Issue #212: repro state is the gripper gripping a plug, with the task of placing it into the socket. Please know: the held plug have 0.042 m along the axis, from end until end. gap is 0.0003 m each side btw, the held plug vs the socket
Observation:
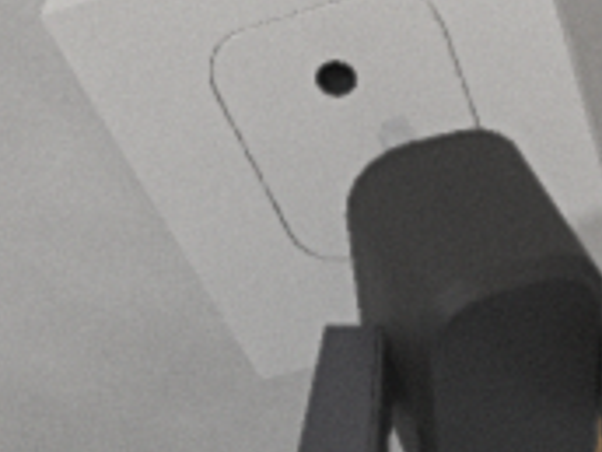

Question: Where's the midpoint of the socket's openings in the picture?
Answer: [361, 136]

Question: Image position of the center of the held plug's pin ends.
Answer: [399, 189]

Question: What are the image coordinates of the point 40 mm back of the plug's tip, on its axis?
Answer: [510, 397]

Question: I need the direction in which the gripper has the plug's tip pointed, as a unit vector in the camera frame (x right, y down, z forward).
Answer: [-0.37, -0.66, 0.66]

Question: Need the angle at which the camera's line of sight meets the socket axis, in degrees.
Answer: 33°

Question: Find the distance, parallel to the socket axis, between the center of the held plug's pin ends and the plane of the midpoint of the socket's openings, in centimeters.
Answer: 1.16 cm

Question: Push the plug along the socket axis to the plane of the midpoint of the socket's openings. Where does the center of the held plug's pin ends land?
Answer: [398, 139]

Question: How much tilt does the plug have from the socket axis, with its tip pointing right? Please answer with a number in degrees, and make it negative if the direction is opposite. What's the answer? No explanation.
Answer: -18

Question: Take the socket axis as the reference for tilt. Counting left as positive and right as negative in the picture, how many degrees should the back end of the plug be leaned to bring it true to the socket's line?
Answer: 18°

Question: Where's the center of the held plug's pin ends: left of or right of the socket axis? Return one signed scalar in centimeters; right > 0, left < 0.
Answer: 0.51

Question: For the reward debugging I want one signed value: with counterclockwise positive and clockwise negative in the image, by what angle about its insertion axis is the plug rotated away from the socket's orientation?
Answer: -15°

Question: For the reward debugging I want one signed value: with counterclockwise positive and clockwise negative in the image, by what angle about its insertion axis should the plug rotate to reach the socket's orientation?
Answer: 15°

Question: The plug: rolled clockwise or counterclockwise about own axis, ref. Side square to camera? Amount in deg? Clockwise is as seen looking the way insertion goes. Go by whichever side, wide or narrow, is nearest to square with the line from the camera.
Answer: Clockwise, 18°

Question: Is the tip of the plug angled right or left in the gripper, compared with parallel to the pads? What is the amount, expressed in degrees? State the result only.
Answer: Left, 20°

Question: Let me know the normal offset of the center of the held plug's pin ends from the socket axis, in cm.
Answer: 0.51 cm
